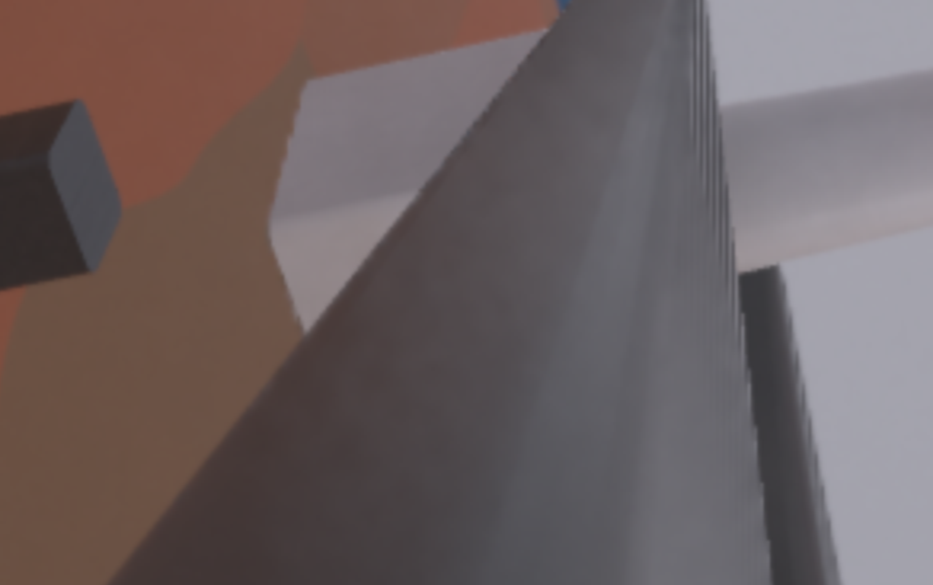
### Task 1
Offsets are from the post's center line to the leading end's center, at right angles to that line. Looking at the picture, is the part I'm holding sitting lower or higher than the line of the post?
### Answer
lower
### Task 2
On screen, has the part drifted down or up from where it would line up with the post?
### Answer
Down
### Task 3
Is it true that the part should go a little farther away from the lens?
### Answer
No
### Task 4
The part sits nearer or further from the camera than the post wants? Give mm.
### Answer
Further, 2.9 mm.
